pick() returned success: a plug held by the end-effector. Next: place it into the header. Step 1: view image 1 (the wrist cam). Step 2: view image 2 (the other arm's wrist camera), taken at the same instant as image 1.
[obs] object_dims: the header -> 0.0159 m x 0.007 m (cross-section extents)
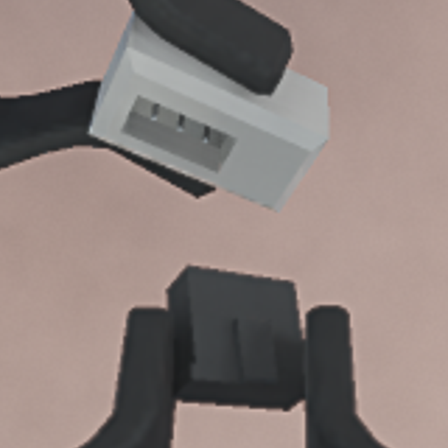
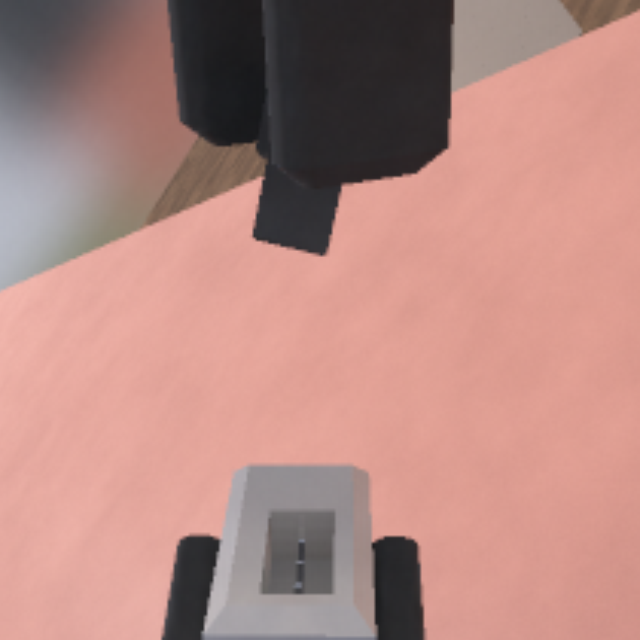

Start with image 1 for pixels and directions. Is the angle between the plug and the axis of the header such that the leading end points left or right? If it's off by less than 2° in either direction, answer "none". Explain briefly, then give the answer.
Leading end at (230, 284)
10 mm back along its center line: (238, 353)
If it were straight, that would be at (226, 339)
The difference has a component of 13.9 px right
At about 7.99 px/mm, that's 13.9 / 7.99 = 1.7 mm
Its rear end leans asin(1.7 / 10) = 10° that way, so its leading end points left
Answer: left
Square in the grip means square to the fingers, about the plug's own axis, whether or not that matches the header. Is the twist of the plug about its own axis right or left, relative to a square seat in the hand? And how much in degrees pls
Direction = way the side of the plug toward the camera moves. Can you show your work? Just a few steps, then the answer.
Across its leading end, its midline runs from (175, 275) to (282, 291)
Square in the fingers, that would run from (171, 290) to (289, 277)
So it's rolled about 29° right
Answer: right, 29°
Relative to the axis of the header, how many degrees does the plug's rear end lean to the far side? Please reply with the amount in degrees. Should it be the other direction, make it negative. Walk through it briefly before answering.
Leading end at (230, 284)
10 mm back along its center line: (238, 353)
If it were straight, that would be at (226, 339)
The difference has a component of 16.1 px to the far side
At about 5.44 px/mm, that's 16.1 / 5.44 = 3.0 mm
Its rear end leans asin(3.0 / 10) = 17° that way, so its leading end points to the near side
Answer: 17
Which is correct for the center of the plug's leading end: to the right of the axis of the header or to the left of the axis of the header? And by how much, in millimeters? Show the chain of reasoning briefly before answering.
Leading end at (230, 284), header at (179, 135)
Gap along the axis ≈ 27.8 mm
Pushed straight in, it lands at (239, 156)
Its miss has a component of 61.6 px right
Scale that way ≈ 6.73 px/mm
Offset = 61.6 / 6.73 = 9.2 mm
Answer: right, 9.2 mm
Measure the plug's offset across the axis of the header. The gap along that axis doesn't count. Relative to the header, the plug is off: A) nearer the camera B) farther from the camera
B
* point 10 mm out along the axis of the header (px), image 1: (173, 177)
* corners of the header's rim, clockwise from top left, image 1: (137, 94), (238, 138), (218, 173), (120, 131)
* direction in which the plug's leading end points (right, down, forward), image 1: [-0.11, -0.91, 0.39]
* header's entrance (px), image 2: (299, 549)
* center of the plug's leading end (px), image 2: (291, 246)
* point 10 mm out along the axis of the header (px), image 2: (298, 462)
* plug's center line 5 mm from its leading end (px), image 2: (302, 191)
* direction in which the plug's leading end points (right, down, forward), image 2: [-0.23, 0.93, 0.31]
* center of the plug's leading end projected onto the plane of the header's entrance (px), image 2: (296, 503)
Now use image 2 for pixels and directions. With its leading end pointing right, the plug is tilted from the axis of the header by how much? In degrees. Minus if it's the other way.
-13
